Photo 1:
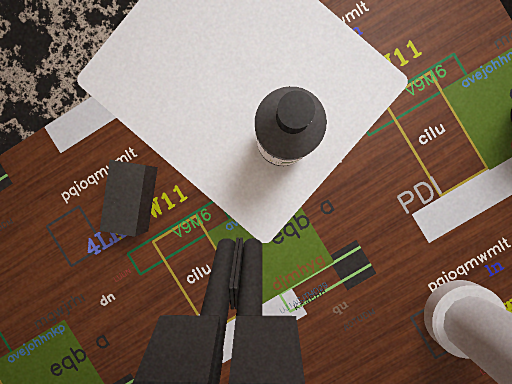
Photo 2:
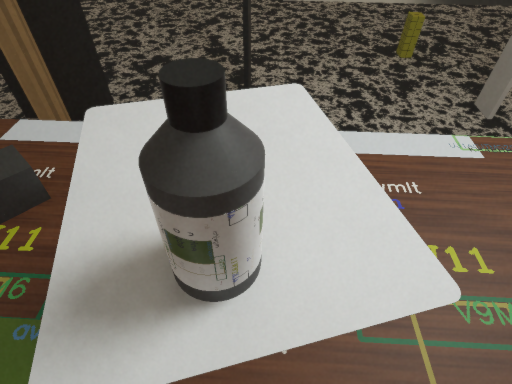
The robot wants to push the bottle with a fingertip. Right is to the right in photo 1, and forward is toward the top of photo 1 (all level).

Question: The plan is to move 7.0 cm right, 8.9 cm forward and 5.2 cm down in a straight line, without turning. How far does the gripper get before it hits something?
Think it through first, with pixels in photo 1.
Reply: Path of the gripper's tip: (240, 246) to (349, 99)
Height above the table: 21.0 cm to 15.8 cm
Nothing is in the way.
Answer: All the way
